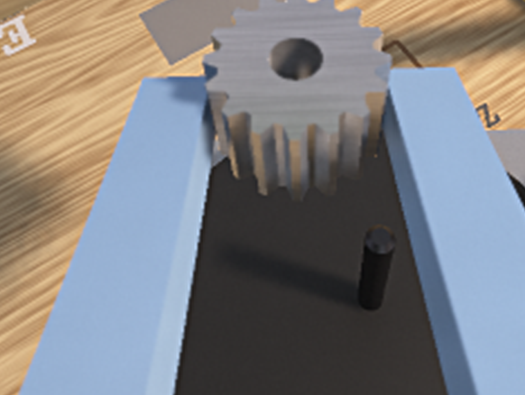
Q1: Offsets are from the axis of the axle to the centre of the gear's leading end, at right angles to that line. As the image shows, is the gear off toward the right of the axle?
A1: No
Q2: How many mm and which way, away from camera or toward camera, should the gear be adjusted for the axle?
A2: 2 mm toward the camera.
